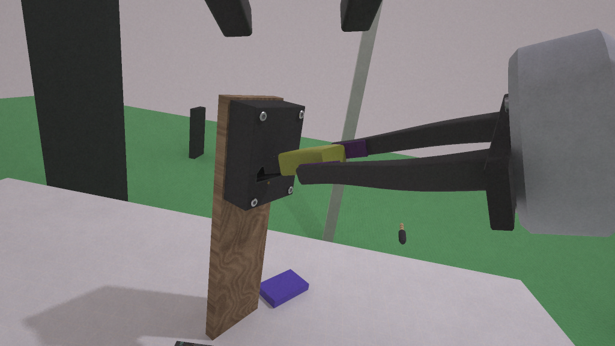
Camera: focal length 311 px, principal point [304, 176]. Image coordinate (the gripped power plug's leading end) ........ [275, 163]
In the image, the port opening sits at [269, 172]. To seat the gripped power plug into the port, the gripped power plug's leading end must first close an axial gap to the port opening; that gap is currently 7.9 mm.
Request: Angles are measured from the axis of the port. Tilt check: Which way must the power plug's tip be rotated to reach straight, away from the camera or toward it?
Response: The tip must be rotated 8° toward the camera.
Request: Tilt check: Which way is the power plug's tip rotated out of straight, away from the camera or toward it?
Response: The tip is rotated 8° away from the camera.
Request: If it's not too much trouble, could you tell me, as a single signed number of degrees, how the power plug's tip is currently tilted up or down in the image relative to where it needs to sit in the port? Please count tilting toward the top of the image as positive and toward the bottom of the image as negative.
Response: -20°
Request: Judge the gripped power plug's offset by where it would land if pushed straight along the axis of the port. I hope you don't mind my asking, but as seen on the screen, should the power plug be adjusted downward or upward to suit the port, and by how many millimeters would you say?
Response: Downward, 6.9 mm
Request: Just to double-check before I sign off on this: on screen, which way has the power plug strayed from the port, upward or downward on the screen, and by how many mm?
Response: Upward, 6.9 mm
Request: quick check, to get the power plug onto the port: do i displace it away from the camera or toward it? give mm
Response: away from the camera, 7.7 mm
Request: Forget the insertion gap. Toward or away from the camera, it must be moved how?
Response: Away from the camera
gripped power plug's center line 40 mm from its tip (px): [326, 158]
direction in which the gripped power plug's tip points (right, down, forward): [-0.80, 0.05, 0.60]
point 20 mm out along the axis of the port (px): [291, 181]
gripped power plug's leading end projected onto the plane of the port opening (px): [266, 159]
